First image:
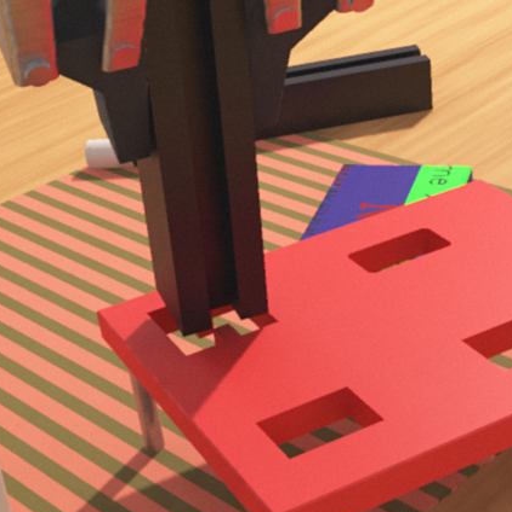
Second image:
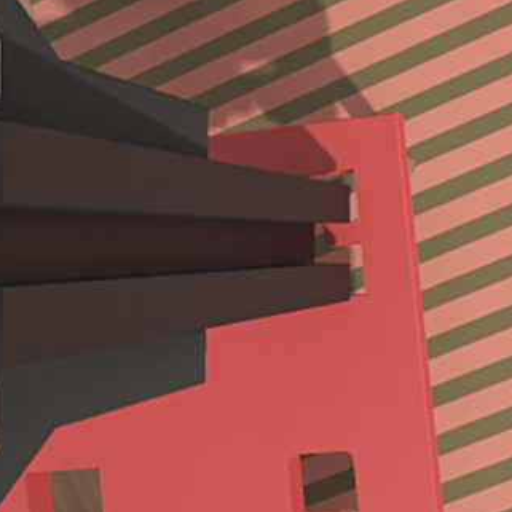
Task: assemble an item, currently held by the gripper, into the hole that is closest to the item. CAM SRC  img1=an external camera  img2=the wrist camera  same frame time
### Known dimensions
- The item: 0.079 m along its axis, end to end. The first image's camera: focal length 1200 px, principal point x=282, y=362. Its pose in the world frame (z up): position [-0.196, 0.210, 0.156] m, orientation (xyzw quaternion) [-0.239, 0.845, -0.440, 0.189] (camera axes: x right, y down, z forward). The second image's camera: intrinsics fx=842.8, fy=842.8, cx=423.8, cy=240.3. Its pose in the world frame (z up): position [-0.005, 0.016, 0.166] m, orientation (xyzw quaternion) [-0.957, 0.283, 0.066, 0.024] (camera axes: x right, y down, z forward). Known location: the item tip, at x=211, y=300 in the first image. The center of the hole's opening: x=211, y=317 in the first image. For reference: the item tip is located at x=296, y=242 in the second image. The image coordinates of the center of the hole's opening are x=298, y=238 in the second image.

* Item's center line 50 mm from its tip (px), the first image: x=187, y=94
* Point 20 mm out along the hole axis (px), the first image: x=198, y=237
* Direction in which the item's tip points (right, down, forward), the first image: [0.06, 0.77, 0.63]
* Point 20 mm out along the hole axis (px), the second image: x=260, y=236
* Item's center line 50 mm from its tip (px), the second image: x=119, y=243
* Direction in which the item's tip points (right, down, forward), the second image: [0.26, 0.00, 0.97]
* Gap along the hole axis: 4 mm
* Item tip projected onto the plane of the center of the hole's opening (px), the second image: x=302, y=242
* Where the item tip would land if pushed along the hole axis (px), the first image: x=213, y=314

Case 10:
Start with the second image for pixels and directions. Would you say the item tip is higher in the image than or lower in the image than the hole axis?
Lower

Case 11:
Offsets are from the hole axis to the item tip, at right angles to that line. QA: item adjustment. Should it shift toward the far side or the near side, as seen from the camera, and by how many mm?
Far side, 1 mm

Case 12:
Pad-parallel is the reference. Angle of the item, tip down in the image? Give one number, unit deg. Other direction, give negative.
0

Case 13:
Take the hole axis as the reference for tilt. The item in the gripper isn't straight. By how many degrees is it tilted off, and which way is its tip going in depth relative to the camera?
7°, tip toward the camera

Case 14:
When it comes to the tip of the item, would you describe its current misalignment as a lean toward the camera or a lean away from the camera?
Toward

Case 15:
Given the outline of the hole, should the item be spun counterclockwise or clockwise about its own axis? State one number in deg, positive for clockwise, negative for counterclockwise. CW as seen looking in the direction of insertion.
-6
